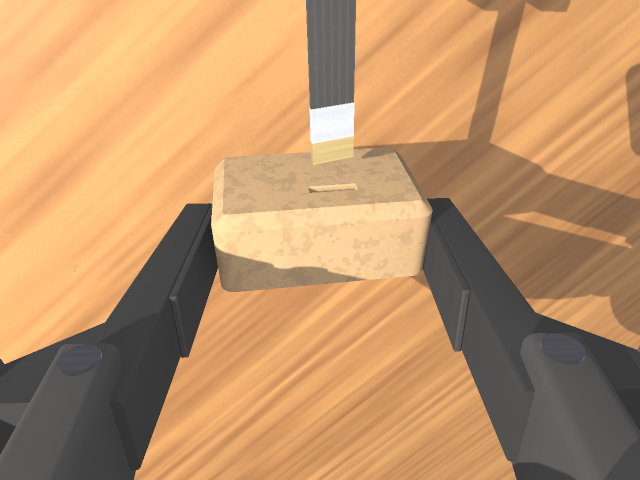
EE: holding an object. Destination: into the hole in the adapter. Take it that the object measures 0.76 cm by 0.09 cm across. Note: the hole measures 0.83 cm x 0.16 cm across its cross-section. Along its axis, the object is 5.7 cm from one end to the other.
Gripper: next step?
Twist the object 12° clockwise, as seen from its rear end. Then slide it straight in.

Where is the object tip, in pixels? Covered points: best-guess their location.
[332, 159]

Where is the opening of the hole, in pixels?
[332, 188]

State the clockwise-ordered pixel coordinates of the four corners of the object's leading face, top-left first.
[311, 162], [351, 154], [353, 156], [313, 164]

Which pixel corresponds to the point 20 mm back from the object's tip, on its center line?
[331, 41]

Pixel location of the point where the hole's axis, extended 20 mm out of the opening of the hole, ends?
[335, 80]

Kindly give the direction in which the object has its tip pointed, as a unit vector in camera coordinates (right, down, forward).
[0.02, 0.80, 0.61]

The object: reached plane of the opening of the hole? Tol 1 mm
No

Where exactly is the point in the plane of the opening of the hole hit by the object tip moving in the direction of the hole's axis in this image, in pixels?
[331, 188]

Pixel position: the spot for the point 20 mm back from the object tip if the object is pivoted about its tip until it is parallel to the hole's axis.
[335, 41]

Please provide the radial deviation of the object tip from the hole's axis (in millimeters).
0.3 mm
